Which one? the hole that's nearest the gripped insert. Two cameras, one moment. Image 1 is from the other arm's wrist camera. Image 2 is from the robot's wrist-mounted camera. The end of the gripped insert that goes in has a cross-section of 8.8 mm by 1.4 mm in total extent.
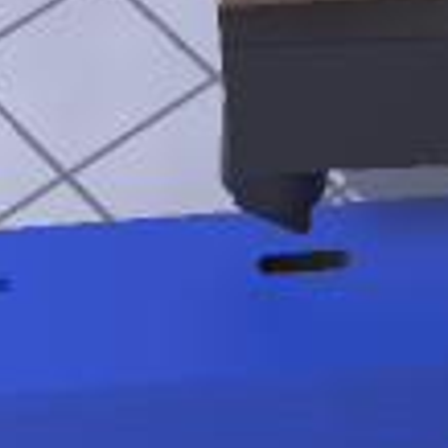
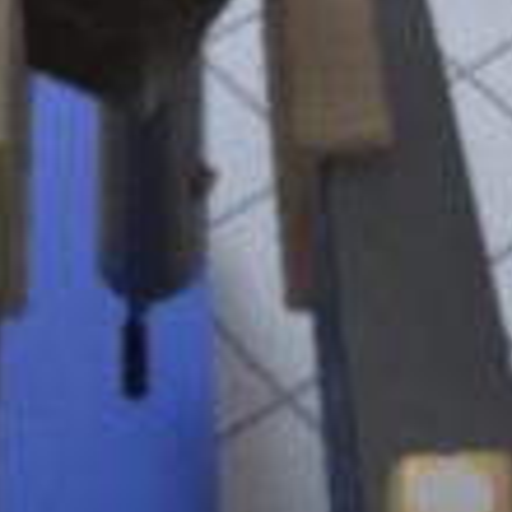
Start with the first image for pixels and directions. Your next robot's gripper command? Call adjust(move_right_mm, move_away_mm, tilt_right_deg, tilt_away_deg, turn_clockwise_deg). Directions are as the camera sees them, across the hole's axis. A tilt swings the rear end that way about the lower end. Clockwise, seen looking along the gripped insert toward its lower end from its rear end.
adjust(3.2, -1.8, -4, -1, -31)
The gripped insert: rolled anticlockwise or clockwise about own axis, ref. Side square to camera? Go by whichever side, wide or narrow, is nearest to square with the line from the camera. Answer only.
Clockwise
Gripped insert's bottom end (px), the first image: (271, 216)
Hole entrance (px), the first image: (304, 261)
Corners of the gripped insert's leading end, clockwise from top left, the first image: (239, 197), (309, 227), (303, 235), (234, 206)
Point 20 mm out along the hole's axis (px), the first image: (299, 141)
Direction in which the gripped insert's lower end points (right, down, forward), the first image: [-0.06, 0.48, 0.87]
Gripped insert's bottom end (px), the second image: (153, 294)
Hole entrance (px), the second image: (134, 358)
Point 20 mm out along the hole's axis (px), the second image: (129, 225)
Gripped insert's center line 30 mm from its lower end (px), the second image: (151, 90)
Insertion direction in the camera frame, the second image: [0.01, 0.78, 0.63]
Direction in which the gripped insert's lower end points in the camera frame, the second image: [0.00, 0.74, 0.68]
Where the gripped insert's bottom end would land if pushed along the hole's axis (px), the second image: (154, 331)
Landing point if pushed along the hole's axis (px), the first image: (273, 249)
